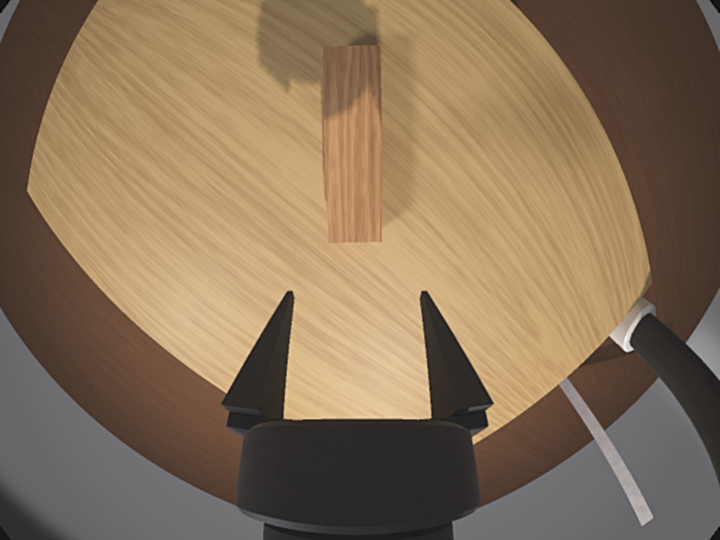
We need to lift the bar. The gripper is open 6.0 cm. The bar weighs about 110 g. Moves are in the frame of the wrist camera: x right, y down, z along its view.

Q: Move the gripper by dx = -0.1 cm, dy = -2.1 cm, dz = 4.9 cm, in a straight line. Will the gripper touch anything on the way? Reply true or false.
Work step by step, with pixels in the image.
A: Path of the gripper's tip: [357, 294] to [357, 255]
Height above the table: 11.1 cm to 5.8 cm
Nothing is in the way.
Answer: false

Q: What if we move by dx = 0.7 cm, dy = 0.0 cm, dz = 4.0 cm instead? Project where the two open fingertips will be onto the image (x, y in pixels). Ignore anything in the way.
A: [321, 288] and [417, 288]

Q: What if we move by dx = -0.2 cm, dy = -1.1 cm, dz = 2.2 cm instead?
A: [299, 271] and [408, 271]

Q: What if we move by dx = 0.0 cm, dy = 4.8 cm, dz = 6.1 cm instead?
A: [316, 353] and [400, 353]

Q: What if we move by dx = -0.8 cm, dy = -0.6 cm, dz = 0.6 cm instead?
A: [280, 281] and [401, 281]

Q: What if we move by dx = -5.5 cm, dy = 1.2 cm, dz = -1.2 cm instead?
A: [185, 317] and [299, 324]

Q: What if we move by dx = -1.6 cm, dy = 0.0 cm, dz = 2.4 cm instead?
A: [277, 290] and [383, 290]

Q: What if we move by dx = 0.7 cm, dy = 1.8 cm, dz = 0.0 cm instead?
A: [309, 332] and [434, 331]

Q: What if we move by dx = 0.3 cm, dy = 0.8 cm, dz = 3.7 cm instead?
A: [312, 302] and [411, 302]
